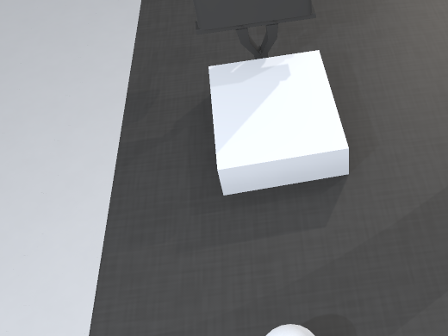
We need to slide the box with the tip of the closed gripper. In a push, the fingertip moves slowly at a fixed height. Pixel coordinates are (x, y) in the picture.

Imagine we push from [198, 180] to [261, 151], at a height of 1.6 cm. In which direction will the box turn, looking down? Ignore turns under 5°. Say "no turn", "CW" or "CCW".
CCW
